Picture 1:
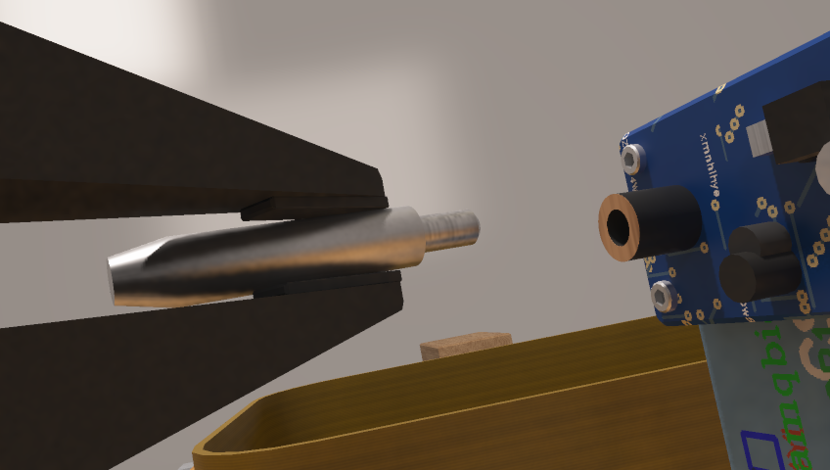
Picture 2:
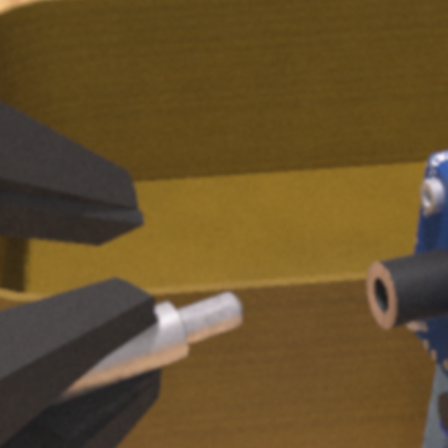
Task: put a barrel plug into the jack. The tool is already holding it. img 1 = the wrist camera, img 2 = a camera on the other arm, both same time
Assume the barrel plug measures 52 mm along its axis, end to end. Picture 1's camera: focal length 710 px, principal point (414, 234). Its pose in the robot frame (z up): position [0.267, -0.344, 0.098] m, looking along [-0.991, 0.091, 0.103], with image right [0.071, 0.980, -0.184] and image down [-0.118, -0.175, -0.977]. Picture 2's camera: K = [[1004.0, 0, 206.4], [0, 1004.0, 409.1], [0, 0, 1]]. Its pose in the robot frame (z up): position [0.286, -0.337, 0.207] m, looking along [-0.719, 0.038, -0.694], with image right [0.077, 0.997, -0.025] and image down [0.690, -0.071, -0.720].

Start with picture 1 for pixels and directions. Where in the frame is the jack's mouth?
(618, 227)
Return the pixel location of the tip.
(473, 226)
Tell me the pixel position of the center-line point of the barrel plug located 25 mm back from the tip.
(320, 249)
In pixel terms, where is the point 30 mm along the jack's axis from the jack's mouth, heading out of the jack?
(448, 256)
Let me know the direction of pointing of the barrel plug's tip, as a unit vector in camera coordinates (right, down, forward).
[0.87, -0.13, 0.47]
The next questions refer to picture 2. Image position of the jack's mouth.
(381, 295)
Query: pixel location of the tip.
(237, 307)
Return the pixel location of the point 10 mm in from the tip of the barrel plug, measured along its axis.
(180, 327)
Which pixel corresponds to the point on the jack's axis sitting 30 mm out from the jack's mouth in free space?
(208, 333)
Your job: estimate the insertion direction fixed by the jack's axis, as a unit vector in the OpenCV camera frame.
[0.95, -0.22, 0.20]
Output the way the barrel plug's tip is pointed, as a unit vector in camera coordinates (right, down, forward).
[0.89, -0.34, 0.30]
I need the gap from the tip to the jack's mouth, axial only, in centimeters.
2.51
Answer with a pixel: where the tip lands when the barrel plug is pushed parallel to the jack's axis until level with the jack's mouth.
(383, 276)
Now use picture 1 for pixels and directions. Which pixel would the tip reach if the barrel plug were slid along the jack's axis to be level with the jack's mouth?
(612, 204)
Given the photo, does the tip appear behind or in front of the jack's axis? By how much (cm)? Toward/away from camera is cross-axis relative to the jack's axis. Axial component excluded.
0.05 cm behind
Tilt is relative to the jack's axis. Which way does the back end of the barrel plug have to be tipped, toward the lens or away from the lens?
Away from the lens
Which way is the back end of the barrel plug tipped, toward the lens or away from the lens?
Toward the lens
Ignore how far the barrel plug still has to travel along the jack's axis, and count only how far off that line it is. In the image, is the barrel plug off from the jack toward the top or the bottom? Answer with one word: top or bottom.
top
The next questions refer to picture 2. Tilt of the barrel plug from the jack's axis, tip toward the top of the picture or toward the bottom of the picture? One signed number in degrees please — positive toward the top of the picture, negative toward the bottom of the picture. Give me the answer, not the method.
7
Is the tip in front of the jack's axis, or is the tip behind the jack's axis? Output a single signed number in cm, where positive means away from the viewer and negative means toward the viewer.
-0.24
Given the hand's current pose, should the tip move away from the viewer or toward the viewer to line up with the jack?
Away
